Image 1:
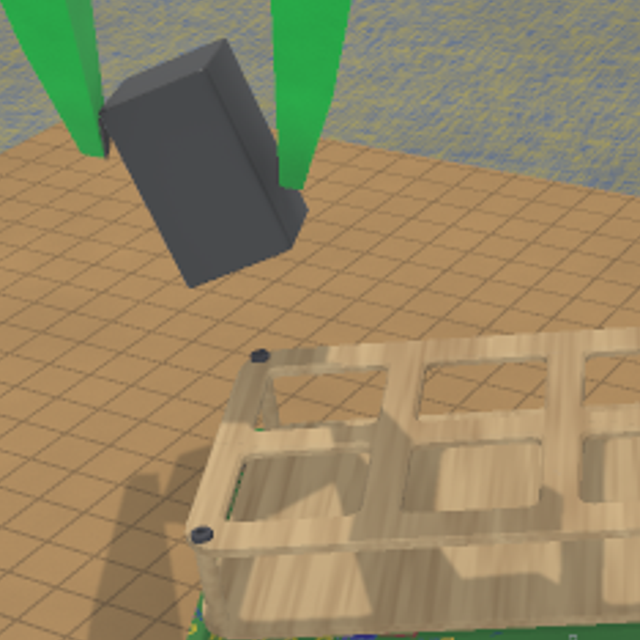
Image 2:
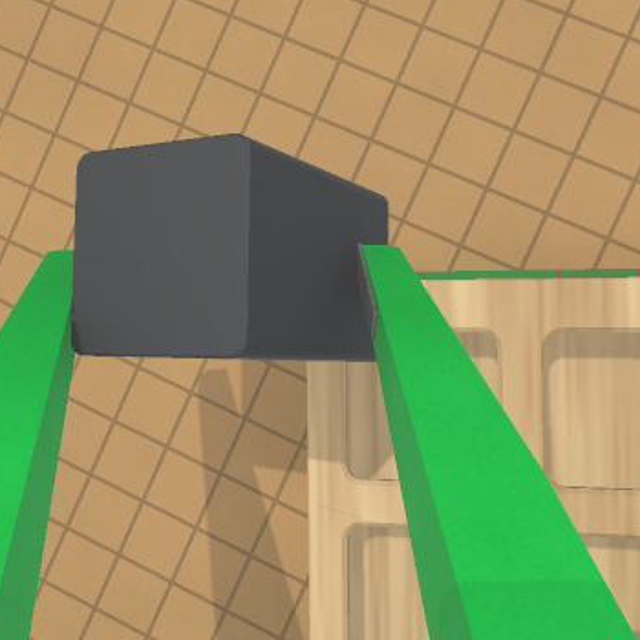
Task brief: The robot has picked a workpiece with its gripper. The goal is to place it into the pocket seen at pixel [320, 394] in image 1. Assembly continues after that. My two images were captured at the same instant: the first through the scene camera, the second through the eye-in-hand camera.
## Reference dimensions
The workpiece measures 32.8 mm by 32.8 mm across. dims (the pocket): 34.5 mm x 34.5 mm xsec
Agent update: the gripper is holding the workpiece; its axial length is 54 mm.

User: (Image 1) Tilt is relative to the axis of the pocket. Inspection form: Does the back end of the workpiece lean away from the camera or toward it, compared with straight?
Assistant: The back end leans 8° away from the camera.

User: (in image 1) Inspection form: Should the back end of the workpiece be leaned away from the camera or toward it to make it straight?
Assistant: The back end should be leaned 8° toward the camera.

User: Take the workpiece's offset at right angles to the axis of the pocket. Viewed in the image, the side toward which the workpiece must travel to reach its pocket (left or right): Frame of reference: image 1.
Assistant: Right

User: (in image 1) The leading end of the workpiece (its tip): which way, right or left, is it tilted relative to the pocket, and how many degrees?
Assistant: Right, 16°

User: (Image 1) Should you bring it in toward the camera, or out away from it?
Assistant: In toward the camera
